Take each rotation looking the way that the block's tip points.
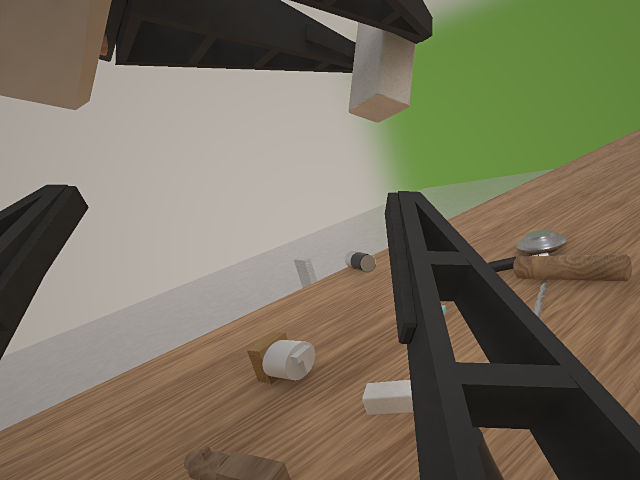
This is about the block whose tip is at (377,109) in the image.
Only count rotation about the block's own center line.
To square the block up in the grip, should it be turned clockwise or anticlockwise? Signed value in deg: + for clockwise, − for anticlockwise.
-7
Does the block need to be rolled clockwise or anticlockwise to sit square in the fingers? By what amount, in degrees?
anticlockwise, 7 deg
